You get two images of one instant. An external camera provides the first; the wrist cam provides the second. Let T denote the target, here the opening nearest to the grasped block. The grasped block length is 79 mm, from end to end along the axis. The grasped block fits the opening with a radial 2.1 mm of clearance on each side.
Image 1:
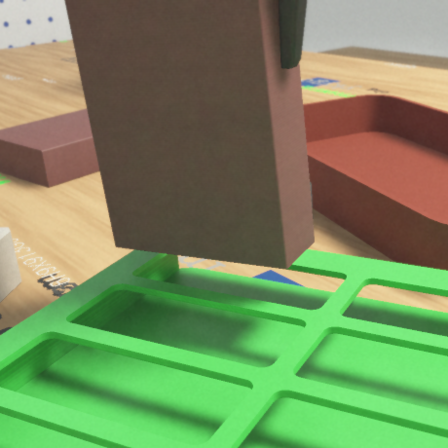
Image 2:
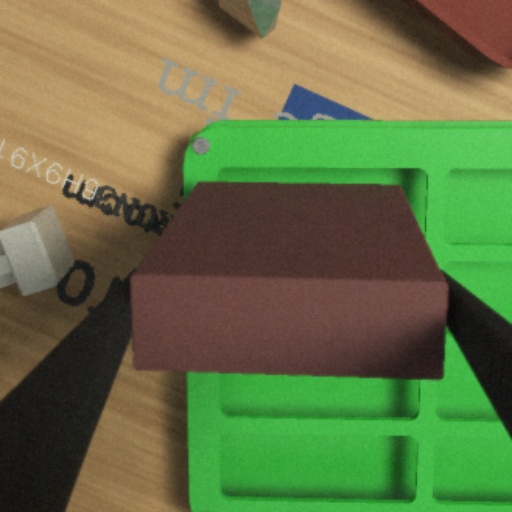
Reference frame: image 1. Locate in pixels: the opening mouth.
x=237, y=274
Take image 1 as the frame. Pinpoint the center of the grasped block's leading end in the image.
x=212, y=244
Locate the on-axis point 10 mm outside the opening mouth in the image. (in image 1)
x=234, y=243
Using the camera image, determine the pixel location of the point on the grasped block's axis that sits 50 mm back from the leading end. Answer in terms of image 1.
x=187, y=70
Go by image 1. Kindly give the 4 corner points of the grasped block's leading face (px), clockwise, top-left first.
x=114, y=247, x=152, y=223, x=315, y=241, x=286, y=269
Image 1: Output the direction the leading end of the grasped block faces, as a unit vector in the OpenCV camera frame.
[0.08, 0.92, 0.38]
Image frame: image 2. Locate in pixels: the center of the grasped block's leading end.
x=297, y=215
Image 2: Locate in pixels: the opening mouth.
x=321, y=206
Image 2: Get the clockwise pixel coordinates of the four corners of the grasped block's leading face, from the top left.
x=196, y=181, x=401, y=184, x=399, y=249, x=197, y=245
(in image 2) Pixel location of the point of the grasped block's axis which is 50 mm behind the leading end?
x=291, y=274
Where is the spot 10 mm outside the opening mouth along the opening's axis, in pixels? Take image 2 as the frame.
x=323, y=214
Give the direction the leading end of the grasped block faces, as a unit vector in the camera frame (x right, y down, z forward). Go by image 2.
[0.07, -0.18, 0.98]
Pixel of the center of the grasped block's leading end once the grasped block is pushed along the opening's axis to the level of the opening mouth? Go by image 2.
x=297, y=207
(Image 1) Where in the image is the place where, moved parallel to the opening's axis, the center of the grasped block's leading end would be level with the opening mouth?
x=215, y=271
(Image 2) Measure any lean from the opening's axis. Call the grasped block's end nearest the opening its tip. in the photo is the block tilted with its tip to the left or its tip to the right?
right
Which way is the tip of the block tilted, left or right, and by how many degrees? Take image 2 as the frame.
Right, 2 degrees
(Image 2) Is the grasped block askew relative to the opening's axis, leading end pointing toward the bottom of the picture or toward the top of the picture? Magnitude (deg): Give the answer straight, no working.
up, 1°
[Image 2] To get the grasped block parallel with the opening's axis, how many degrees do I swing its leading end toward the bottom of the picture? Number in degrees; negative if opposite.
1
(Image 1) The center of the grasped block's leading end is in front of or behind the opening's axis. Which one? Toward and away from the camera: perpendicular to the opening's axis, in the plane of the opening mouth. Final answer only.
behind
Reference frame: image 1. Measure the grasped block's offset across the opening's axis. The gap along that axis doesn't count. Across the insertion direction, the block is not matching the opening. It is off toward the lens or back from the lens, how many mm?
Back from the lens, 3.4 mm.
